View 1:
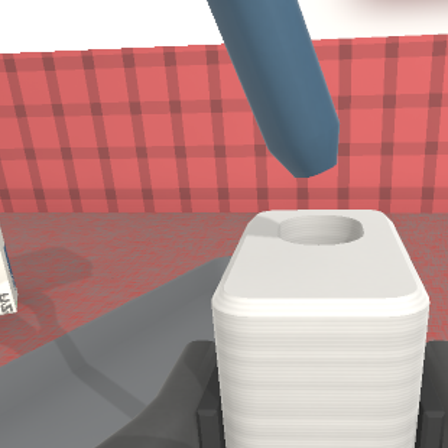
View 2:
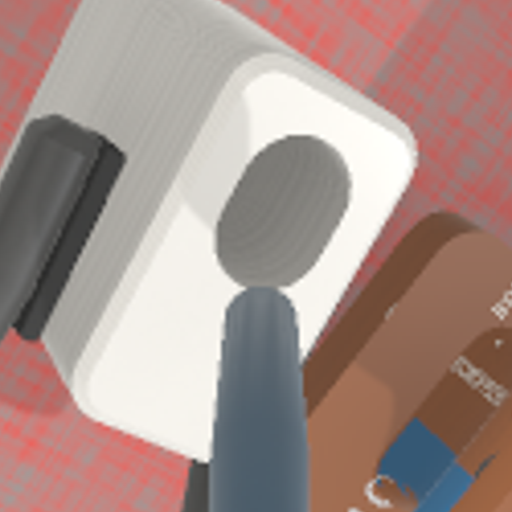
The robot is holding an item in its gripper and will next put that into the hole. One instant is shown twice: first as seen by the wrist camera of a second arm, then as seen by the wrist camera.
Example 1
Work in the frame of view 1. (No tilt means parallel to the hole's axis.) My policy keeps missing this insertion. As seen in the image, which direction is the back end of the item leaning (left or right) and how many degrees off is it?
Left, 21 degrees
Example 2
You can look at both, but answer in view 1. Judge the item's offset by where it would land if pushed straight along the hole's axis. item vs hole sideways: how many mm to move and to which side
1 mm, right
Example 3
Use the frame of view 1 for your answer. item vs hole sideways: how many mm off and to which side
1 mm, left
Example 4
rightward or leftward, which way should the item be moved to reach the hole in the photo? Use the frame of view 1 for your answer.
rightward
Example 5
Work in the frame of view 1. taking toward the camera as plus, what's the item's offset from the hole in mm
+10 mm
